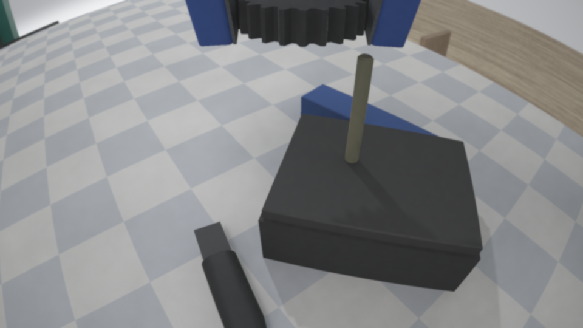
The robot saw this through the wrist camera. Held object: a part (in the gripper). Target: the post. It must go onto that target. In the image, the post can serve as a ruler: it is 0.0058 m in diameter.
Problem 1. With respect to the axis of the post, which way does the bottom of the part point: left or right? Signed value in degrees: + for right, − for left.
0
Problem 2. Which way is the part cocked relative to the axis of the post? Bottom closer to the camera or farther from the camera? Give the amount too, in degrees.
0 degrees
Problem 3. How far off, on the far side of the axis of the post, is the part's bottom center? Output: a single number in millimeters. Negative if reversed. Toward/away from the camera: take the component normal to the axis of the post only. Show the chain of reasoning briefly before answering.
Bottom at (301, 23), post at (365, 55)
Gap along the axis ≈ 8.3 mm
Pushed straight on, it lands at (301, 44)
Its miss has a component of 6.3 px farther from the camera
Scale that way ≈ 1.07 px/mm
Offset = 6.3 / 1.07 = 5.9 mm
So: 5.9
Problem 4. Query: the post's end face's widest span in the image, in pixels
12
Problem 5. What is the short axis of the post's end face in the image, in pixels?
5
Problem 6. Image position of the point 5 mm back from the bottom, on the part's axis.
(302, 10)
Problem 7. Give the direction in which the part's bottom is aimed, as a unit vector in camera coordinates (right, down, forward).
[0.00, 0.74, 0.68]
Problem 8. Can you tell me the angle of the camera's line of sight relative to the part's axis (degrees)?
72
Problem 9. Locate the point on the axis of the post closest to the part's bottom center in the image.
(368, 33)
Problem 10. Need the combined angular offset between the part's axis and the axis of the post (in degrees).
0
